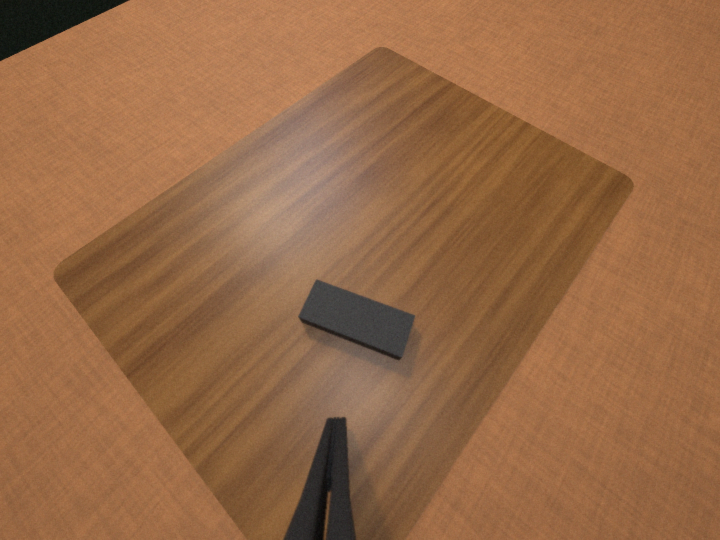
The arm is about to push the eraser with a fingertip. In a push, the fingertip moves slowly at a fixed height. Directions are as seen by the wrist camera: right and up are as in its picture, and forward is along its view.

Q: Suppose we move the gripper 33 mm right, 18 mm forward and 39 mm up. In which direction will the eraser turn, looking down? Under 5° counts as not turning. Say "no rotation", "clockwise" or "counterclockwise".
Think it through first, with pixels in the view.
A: The push goes from (336, 422) to (403, 330).
In the view, it goes mostly up.
The center of mass is at (356, 319).
The push's line passes right of the center of mass.
Pushing up, right of the center of mass, turns it counterclockwise.
Answer: counterclockwise
